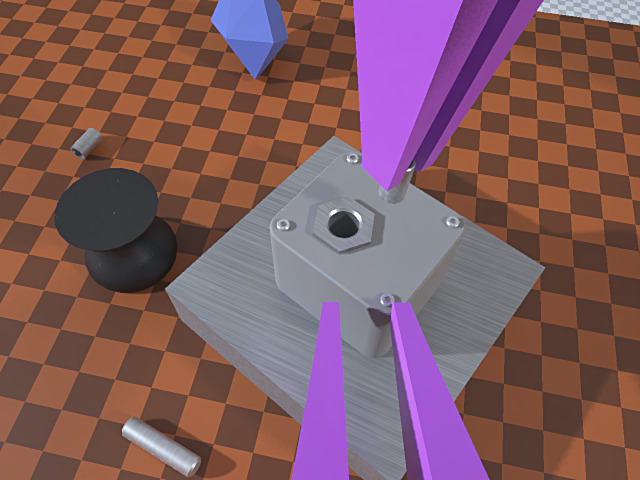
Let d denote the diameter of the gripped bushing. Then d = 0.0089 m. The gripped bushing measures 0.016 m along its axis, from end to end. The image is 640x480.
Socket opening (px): (344, 222)
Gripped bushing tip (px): (392, 192)
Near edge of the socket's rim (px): (341, 236)
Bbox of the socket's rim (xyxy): [328, 209, 360, 236]
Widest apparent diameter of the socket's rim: 32 px
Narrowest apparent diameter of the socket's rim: 26 px
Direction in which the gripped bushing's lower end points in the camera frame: [-0.07, 0.55, 0.83]
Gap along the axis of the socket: 13 mm
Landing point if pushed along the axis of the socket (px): (387, 215)
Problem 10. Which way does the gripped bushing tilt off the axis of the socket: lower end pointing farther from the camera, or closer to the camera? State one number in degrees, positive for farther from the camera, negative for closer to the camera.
-2
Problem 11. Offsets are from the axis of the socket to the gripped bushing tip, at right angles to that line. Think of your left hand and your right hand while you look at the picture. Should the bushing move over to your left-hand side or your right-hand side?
It should move over to the left-hand side.
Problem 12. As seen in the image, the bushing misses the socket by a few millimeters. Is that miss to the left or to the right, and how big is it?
To the right, 14 mm
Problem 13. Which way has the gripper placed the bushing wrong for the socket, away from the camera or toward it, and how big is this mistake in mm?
Away from the camera, 6 mm.
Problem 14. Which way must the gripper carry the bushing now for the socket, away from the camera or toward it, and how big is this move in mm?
Toward the camera, 6 mm.
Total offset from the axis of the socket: 15 mm
